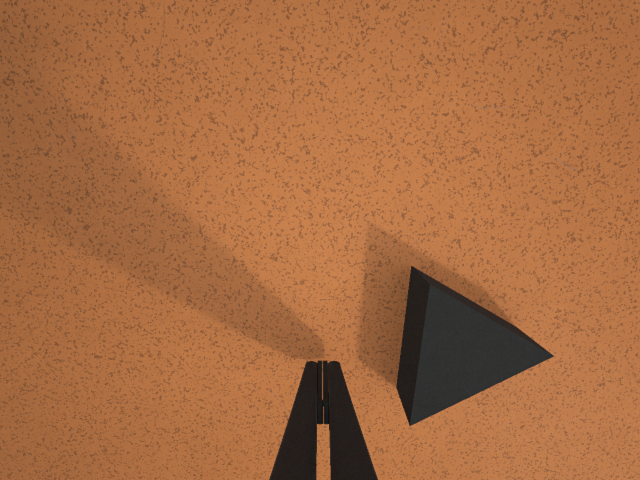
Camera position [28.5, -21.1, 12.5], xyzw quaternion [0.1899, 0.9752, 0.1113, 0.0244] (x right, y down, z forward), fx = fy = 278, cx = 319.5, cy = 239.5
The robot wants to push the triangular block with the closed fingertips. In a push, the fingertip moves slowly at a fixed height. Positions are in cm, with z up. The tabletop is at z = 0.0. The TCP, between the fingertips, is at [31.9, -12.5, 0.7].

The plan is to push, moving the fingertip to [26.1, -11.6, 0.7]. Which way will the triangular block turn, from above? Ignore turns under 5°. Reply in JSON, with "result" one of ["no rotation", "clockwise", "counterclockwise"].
{"result": "counterclockwise"}

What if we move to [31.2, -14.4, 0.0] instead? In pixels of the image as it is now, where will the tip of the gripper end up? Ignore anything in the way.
[322, 323]

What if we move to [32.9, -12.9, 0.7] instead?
[300, 369]

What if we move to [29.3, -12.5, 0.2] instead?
[371, 346]
